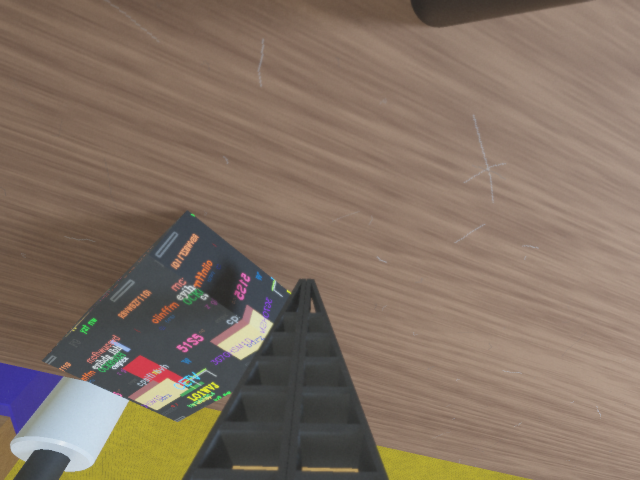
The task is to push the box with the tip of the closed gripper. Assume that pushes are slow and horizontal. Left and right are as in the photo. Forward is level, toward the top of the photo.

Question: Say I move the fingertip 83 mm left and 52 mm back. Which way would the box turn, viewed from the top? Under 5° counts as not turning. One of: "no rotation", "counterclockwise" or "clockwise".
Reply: no rotation

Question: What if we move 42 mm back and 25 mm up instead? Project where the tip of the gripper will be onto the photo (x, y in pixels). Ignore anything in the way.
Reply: (306, 371)

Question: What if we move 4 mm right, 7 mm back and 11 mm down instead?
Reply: (315, 281)

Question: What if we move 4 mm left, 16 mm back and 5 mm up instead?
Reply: (300, 312)

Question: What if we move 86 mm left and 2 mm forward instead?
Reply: (153, 281)

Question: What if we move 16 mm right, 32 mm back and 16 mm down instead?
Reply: (333, 305)

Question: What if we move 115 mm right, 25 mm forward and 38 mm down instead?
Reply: (495, 216)
